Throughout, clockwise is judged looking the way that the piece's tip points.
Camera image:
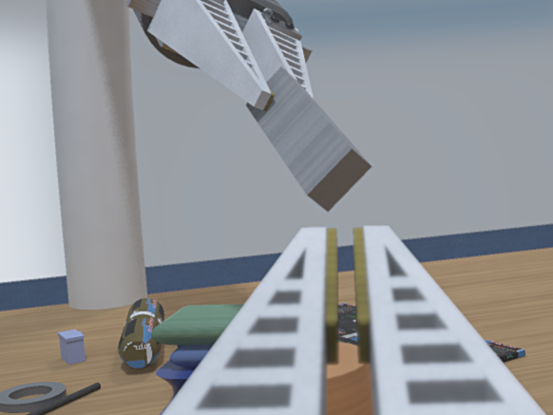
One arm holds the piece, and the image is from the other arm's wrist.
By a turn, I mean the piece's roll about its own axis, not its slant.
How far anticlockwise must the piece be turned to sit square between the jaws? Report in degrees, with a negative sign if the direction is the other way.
-17.2
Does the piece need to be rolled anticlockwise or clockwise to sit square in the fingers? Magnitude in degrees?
clockwise, 17.2°
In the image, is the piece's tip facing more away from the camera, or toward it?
toward
